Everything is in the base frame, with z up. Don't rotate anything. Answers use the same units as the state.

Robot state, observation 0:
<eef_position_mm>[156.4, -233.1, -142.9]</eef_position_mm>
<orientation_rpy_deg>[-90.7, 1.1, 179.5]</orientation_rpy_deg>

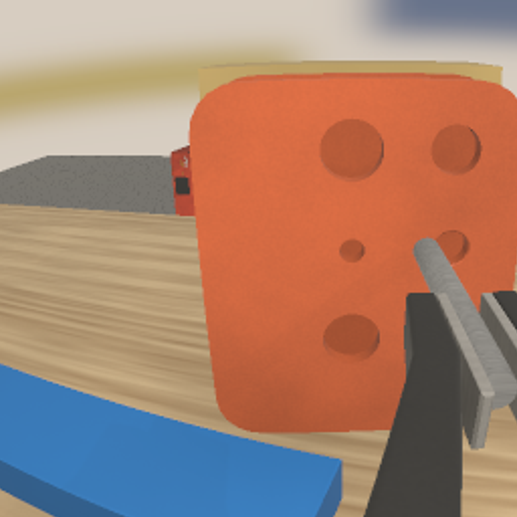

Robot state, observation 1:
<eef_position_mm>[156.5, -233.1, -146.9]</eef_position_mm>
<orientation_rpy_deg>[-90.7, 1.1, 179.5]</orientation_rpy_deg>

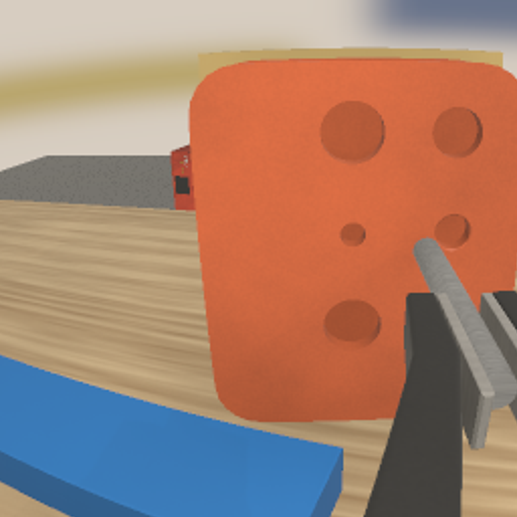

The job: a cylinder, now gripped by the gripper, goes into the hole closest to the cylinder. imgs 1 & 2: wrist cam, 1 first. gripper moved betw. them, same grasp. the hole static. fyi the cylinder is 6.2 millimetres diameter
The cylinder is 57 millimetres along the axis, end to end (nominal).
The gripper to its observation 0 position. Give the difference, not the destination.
[-0.1, 0.0, 4.0]

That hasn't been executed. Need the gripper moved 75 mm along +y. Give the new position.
[156.5, -158.1, -146.9]
